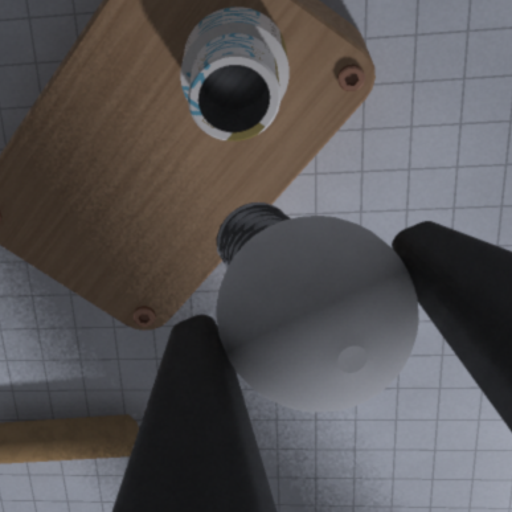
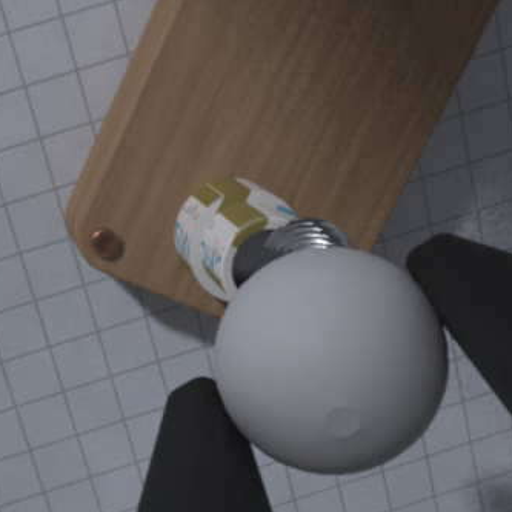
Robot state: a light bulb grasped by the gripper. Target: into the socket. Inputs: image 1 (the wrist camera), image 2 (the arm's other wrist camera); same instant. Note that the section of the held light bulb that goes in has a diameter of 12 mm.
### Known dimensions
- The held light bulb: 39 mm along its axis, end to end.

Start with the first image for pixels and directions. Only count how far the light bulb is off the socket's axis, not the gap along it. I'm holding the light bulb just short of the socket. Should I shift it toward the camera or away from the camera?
I should shift it toward the camera.

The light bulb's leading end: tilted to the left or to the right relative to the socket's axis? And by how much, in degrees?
16° left

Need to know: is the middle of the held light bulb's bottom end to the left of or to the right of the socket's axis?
Right

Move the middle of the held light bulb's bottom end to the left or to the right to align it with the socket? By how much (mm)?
3.1 mm left

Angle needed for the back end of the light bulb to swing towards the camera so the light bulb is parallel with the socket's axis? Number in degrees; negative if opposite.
-6

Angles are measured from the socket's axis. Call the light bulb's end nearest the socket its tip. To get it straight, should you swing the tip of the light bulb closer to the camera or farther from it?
closer
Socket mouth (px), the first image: (233, 99)
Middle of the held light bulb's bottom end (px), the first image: (253, 237)
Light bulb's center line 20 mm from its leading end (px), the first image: (297, 291)
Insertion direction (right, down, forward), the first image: [0.14, -0.49, 0.86]
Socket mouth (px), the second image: (269, 266)
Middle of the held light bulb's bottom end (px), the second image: (306, 257)
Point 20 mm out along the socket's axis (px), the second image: (313, 303)
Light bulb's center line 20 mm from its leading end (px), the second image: (322, 331)
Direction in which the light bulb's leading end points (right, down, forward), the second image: [0.11, -0.44, 0.89]
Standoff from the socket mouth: 31.1 mm
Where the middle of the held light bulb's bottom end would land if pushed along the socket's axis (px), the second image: (238, 207)
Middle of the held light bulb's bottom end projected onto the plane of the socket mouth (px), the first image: (251, 156)
